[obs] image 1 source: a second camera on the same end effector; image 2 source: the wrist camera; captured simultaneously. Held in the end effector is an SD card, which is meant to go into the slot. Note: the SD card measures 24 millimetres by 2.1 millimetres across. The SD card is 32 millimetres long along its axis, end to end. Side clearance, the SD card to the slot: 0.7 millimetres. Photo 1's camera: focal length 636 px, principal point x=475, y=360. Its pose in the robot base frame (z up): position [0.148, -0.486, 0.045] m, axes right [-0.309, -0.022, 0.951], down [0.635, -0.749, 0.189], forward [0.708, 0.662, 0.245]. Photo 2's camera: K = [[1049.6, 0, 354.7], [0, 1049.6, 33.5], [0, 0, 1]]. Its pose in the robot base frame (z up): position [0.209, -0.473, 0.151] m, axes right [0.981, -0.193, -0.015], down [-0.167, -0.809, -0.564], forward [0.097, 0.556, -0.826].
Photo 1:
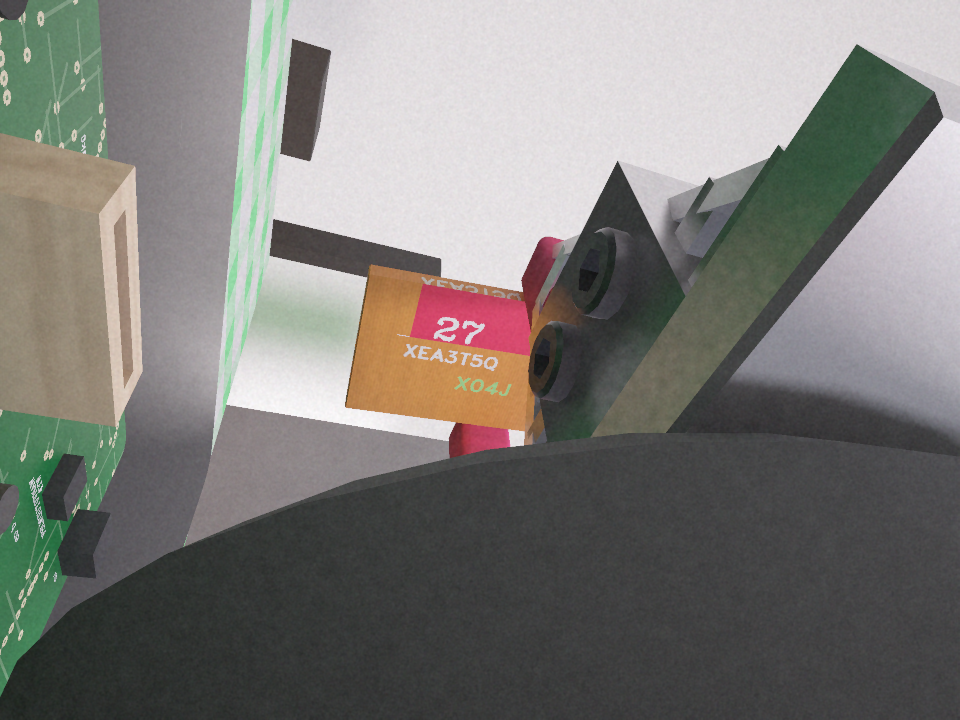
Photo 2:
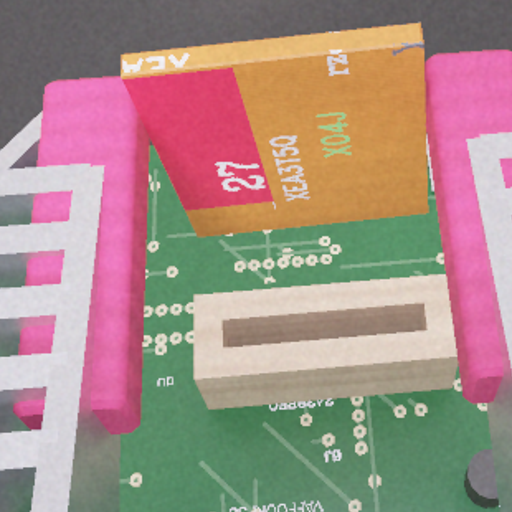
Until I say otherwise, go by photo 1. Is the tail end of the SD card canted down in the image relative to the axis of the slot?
no
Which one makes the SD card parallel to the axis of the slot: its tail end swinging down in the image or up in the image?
down
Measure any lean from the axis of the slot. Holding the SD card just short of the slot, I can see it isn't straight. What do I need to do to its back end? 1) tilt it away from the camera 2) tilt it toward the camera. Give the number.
1
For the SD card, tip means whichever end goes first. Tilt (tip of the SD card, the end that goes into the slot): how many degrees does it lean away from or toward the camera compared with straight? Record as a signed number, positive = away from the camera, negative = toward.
2°
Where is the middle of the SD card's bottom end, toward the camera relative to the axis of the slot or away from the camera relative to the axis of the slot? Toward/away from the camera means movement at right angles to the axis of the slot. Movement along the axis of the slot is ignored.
away
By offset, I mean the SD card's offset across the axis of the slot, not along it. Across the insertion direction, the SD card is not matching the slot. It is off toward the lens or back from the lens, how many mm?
Back from the lens, 1.4 mm.
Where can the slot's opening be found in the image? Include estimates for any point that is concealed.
x=124, y=307
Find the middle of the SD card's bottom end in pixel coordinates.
x=355, y=341
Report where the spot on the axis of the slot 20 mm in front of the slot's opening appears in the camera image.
x=292, y=339
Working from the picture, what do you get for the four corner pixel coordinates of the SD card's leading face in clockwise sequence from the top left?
x=369, y=264, x=368, y=273, x=344, y=407, x=345, y=397
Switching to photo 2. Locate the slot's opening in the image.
x=324, y=325
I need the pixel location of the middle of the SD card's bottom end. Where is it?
x=312, y=216
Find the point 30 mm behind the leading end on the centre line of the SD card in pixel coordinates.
x=274, y=61
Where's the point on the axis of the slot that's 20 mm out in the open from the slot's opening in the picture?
x=317, y=263
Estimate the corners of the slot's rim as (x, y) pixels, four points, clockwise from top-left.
x=222, y=319, x=424, y=302, x=427, y=330, x=222, y=348
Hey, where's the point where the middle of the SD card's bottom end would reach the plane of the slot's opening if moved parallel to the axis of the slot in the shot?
x=323, y=310
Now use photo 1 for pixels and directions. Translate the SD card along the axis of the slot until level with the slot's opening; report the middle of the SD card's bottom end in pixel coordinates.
x=130, y=297
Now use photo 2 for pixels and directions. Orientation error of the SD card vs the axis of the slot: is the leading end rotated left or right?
right
